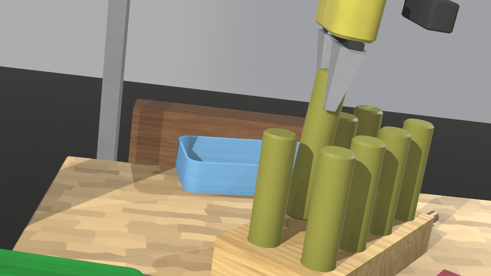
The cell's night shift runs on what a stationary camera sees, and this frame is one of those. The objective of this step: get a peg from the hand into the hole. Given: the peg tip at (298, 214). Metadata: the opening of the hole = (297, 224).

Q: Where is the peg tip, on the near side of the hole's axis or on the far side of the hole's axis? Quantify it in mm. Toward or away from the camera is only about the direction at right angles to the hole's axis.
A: Hard to tell from this view: somewhere between 8 mm to the near side and 2 mm to the far side. I'd look again from closer, or from another side.

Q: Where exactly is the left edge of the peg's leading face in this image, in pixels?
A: (285, 211)

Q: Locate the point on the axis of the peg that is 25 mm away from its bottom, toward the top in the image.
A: (304, 187)

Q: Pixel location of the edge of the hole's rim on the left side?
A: (281, 221)

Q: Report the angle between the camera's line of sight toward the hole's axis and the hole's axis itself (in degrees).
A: 67

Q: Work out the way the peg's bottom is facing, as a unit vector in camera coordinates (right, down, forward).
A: [-0.21, 0.94, 0.28]

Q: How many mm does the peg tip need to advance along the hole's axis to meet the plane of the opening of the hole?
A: 10 mm

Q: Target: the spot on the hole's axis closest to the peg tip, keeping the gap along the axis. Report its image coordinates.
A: (299, 213)

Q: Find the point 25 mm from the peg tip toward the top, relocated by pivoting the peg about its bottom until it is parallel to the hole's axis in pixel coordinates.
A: (302, 187)

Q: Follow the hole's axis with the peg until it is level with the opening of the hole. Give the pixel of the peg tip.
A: (296, 224)
